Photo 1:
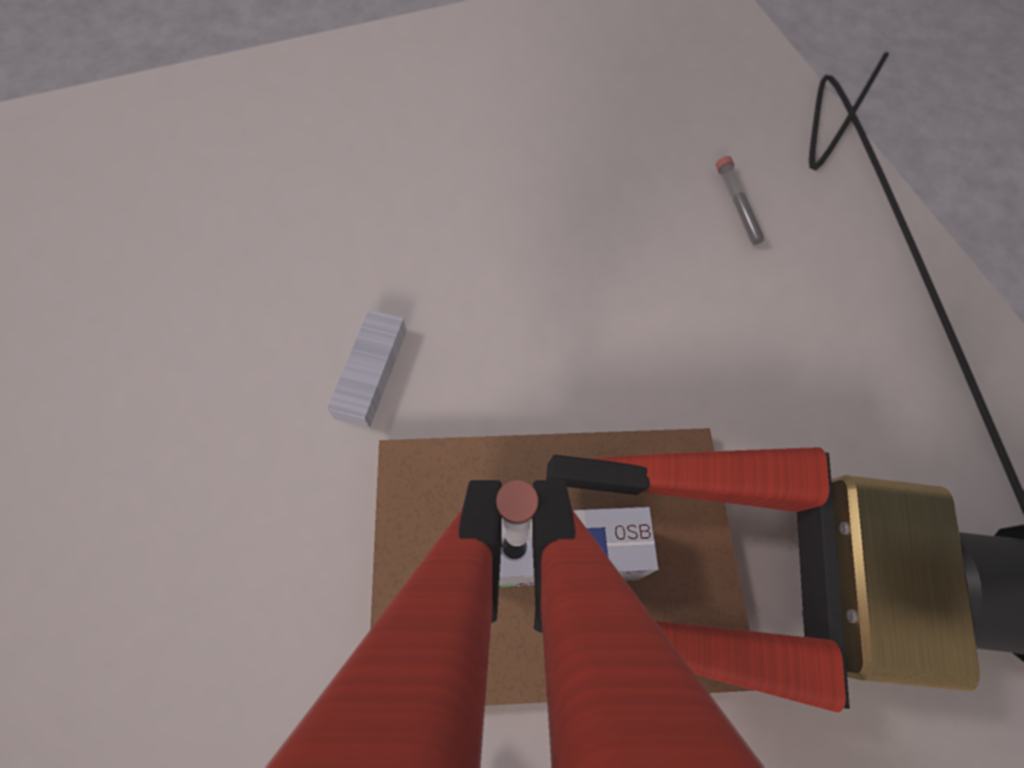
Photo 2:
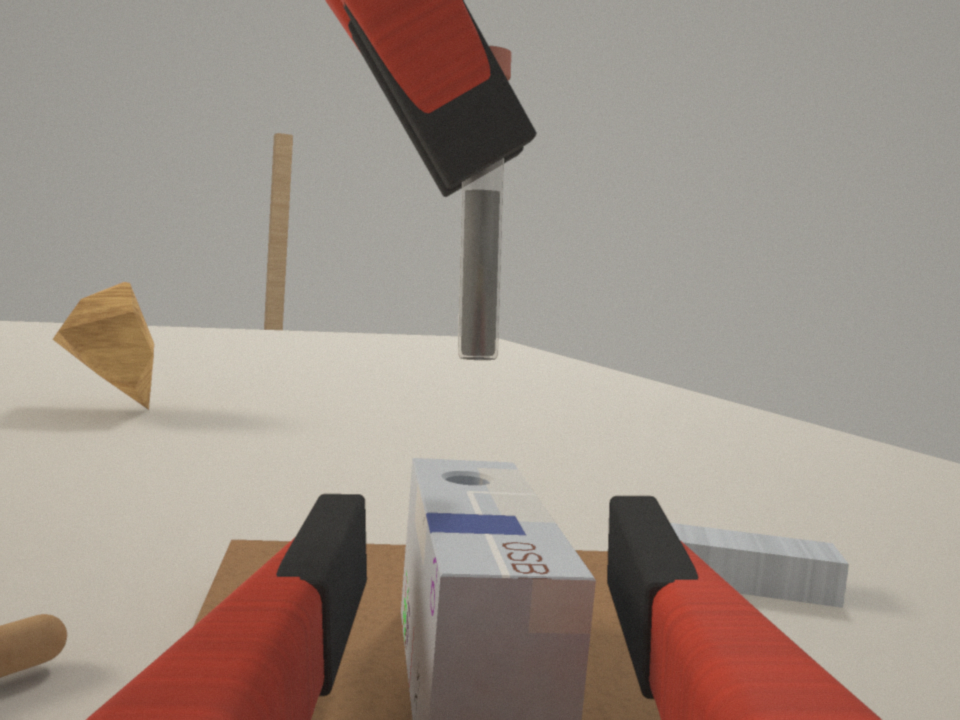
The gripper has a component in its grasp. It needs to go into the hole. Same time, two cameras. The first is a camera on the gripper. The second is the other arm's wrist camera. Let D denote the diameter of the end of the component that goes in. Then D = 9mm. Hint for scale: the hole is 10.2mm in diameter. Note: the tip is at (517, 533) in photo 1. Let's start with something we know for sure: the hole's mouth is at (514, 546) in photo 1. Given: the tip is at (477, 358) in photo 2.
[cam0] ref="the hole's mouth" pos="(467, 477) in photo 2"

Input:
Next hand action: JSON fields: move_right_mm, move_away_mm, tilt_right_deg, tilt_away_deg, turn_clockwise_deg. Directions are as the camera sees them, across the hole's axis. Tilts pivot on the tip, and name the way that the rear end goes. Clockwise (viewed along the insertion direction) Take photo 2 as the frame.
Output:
{"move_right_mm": 0.0, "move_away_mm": 0.0, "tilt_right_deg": 3, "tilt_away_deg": -2, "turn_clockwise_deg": 0}
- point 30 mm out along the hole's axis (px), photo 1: (517, 532)
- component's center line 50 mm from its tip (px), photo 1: (517, 510)
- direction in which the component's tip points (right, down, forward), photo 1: [0.01, 0.37, 0.93]
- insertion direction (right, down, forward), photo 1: [-0.03, 0.41, 0.91]
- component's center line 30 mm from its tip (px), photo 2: (481, 220)
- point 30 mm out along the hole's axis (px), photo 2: (478, 345)
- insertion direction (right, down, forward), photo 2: [-0.08, 0.99, 0.12]
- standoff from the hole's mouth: 27.0 mm
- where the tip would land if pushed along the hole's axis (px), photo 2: (468, 477)
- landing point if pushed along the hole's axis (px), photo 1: (514, 546)

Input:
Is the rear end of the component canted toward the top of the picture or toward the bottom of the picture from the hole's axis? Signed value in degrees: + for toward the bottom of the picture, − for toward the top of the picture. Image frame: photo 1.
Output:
3
